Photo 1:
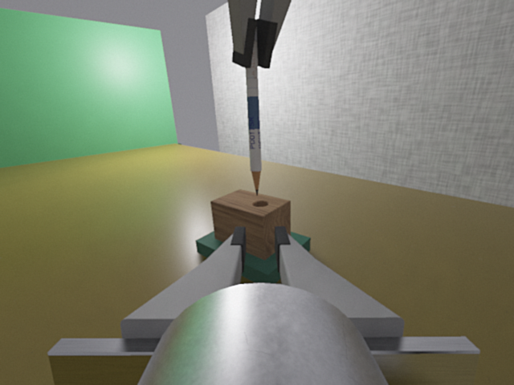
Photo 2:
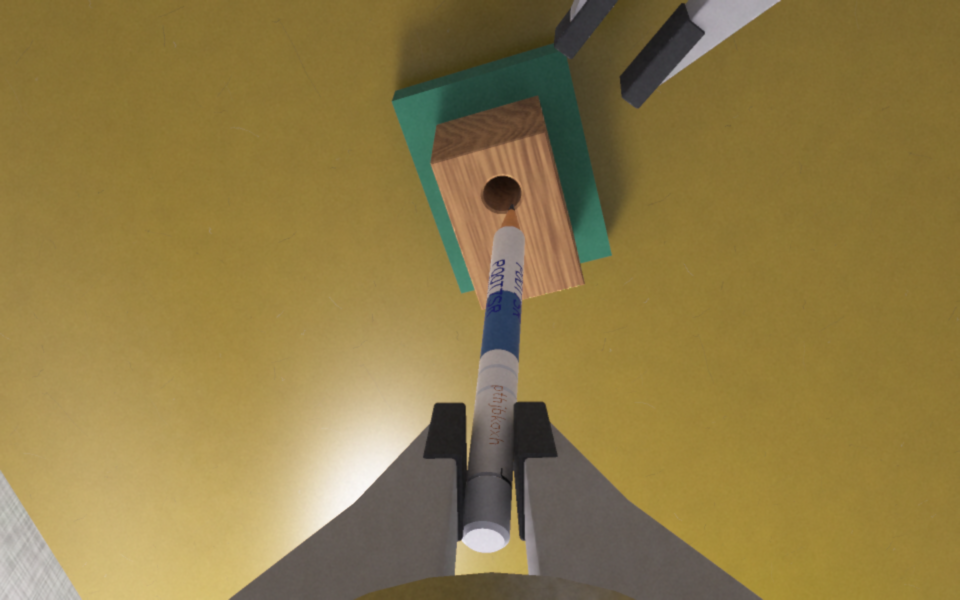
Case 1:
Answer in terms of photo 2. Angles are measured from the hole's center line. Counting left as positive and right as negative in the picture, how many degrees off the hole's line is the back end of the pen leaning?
5°

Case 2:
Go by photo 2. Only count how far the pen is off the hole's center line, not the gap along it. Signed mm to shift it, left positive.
3.1 mm

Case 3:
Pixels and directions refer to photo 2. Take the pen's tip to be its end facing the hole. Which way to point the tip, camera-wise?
Away from the camera.

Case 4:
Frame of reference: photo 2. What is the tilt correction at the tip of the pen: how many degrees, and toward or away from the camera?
5° away from the camera

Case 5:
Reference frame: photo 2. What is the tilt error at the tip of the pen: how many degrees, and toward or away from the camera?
5° toward the camera
